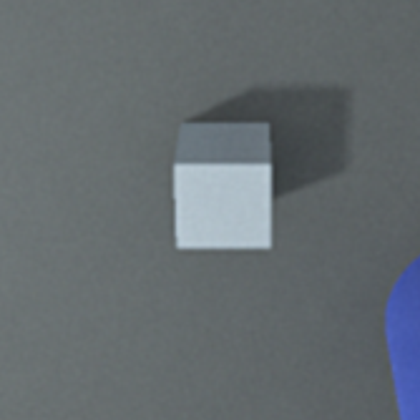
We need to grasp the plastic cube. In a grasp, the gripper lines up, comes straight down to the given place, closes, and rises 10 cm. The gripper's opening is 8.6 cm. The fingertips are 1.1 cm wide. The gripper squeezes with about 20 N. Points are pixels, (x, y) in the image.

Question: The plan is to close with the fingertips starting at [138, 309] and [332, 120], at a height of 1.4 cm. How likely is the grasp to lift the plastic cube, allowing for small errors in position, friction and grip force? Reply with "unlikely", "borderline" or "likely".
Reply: unlikely
